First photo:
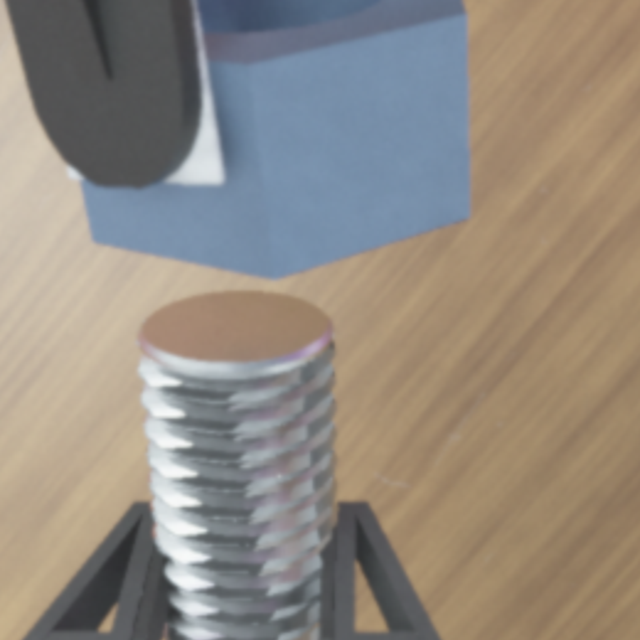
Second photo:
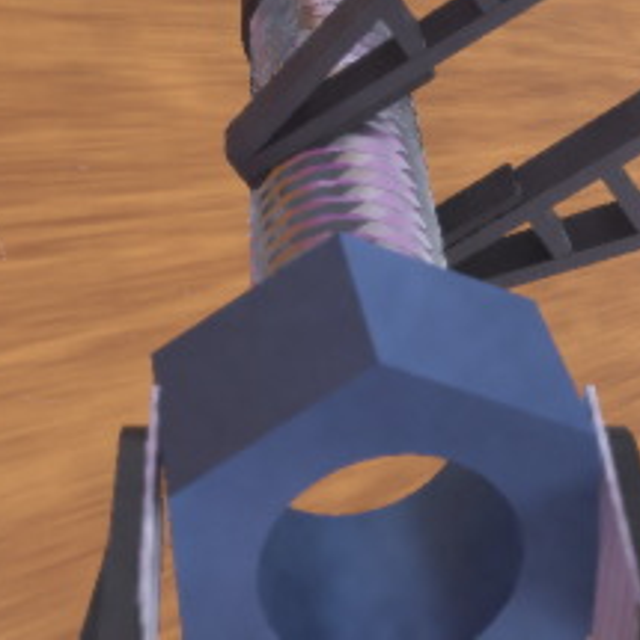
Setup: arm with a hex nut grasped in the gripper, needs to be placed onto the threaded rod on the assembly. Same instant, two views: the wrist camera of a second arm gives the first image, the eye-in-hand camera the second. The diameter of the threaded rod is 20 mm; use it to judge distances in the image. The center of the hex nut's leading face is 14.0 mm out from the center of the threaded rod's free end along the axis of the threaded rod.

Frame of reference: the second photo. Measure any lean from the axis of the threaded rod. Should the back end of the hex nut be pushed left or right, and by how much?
Left, 7°
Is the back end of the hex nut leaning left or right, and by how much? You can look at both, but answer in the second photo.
Right, 7°
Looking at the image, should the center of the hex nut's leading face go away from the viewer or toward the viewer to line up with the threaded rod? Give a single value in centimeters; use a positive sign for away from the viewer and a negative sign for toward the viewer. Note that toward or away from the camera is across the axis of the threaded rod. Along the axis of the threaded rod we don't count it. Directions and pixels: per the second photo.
+0.56
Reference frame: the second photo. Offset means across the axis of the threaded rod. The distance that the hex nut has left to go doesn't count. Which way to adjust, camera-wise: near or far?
Far.
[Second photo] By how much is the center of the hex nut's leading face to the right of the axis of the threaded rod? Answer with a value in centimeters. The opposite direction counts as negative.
-0.10
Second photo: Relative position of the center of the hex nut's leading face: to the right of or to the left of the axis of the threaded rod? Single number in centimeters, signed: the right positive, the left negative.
-0.10
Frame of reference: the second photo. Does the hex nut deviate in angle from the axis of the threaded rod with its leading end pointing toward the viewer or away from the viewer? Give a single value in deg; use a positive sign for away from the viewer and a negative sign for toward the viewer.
-1
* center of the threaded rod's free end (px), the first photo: (235, 324)
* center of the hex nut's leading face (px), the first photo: (285, 190)
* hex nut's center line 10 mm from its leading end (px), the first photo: (273, 81)
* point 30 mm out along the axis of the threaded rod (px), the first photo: (219, 2)
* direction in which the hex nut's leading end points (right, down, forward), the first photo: [0.07, 0.83, 0.55]
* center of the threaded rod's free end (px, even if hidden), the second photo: (356, 364)
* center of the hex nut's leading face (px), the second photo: (349, 416)
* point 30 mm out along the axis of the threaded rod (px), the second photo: (381, 615)
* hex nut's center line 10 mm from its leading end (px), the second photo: (373, 500)
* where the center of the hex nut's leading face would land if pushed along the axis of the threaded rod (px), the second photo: (340, 314)
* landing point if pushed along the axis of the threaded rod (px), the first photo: (289, 331)
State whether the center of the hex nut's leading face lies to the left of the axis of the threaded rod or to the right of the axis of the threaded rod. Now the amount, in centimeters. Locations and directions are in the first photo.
0.52 cm right
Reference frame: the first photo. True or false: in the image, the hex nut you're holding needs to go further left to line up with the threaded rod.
True
